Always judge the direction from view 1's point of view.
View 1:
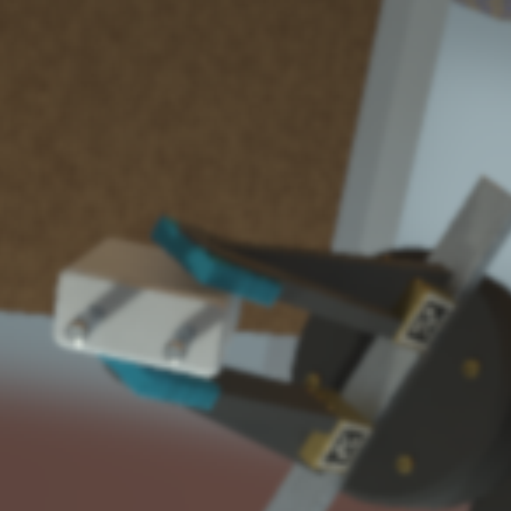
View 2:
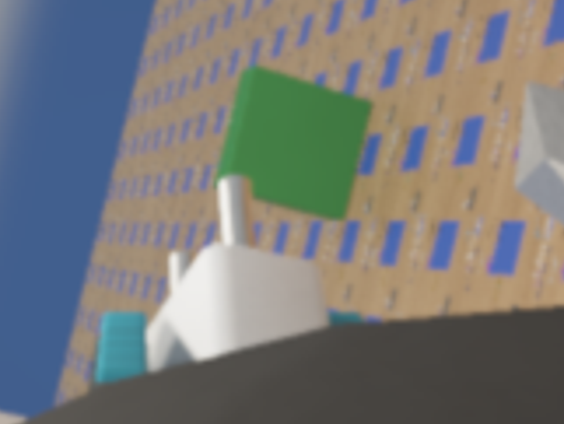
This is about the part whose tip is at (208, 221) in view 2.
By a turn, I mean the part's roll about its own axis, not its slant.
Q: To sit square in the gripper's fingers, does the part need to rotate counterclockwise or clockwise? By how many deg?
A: Clockwise, 20.3°
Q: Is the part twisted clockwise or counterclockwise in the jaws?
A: Counterclockwise
